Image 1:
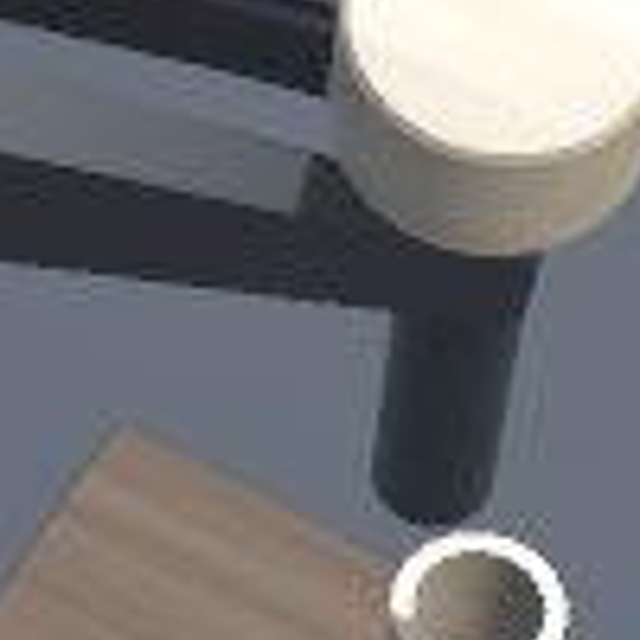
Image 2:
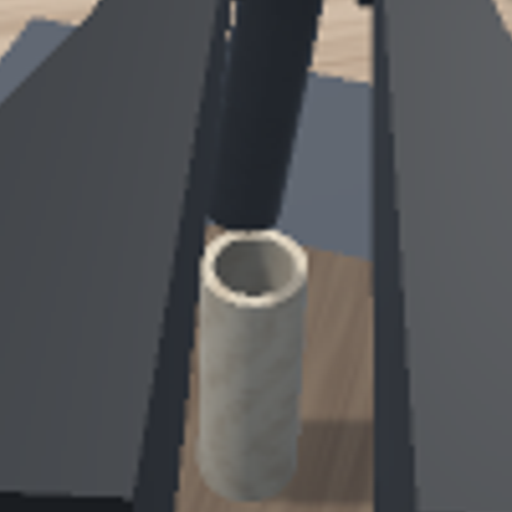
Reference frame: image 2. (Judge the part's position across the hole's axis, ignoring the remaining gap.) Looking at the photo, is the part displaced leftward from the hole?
Yes
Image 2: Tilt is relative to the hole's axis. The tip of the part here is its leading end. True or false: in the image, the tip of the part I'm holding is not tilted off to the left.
False
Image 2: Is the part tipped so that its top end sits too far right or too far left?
right
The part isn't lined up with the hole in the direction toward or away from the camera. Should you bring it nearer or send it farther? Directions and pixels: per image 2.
Farther
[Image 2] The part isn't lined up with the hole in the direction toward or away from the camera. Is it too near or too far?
Too near
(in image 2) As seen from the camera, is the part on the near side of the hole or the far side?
near
